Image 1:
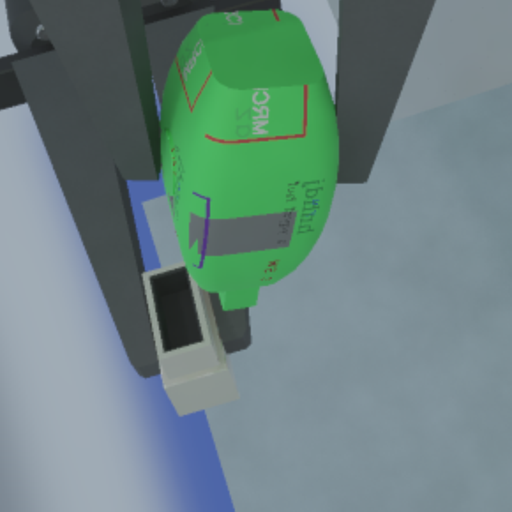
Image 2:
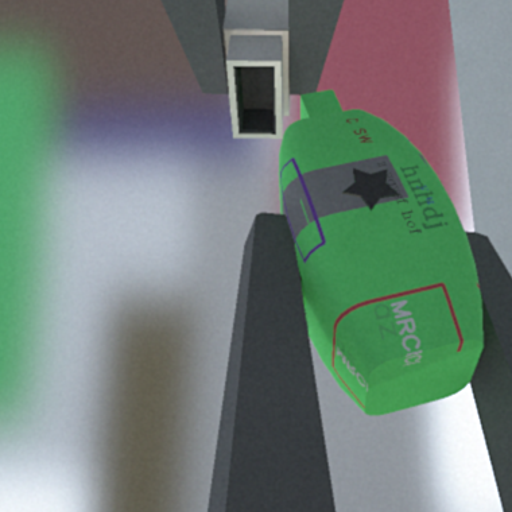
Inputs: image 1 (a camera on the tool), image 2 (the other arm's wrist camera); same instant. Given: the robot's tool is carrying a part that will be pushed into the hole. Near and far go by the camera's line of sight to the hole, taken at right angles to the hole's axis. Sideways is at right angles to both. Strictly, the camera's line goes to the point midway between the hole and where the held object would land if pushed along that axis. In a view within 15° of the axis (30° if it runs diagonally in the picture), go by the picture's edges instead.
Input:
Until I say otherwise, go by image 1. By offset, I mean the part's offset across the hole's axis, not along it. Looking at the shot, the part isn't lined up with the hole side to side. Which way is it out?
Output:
Right

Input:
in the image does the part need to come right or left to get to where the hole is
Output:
left

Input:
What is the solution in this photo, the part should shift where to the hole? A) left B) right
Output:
A

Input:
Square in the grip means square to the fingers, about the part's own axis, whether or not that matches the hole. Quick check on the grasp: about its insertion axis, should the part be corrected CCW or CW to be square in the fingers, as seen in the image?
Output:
CW

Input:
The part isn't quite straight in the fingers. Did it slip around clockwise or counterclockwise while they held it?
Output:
It slipped around counterclockwise, 17 degrees.

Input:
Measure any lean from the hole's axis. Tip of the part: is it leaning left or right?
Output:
Left.
